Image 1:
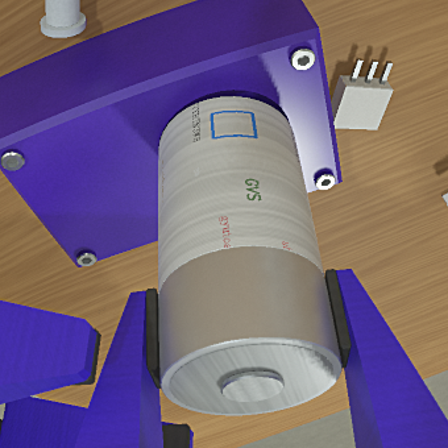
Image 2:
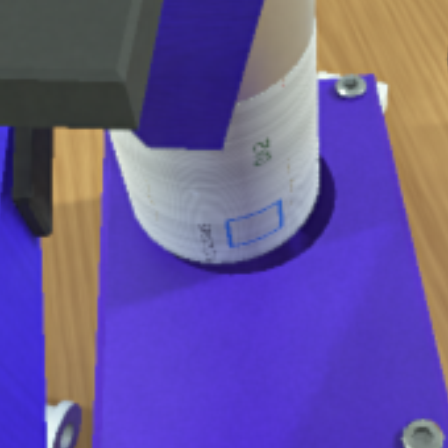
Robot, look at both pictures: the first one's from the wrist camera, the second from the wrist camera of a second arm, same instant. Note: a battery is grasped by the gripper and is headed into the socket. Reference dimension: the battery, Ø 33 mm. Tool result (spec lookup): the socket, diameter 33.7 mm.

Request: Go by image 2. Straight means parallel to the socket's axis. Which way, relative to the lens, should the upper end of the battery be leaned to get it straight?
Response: Away from the lens
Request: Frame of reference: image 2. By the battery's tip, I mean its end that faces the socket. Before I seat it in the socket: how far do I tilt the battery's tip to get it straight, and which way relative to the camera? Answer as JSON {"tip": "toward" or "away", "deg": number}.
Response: {"tip": "toward", "deg": 6.9}
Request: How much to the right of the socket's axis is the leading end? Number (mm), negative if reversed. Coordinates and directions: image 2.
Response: -2
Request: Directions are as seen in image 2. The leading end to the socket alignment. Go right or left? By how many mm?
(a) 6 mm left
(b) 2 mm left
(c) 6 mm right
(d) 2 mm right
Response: d
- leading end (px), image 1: (227, 149)
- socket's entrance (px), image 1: (225, 144)
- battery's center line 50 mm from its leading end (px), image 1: (246, 330)
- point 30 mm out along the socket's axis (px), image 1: (251, 234)
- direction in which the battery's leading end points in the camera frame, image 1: [-0.11, -0.84, 0.53]
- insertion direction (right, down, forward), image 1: [-0.23, -0.82, 0.53]
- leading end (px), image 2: (224, 178)
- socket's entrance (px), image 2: (240, 194)
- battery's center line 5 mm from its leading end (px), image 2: (222, 163)
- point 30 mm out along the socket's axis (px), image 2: (226, 74)
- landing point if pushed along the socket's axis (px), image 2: (226, 195)
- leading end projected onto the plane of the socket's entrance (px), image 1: (223, 137)
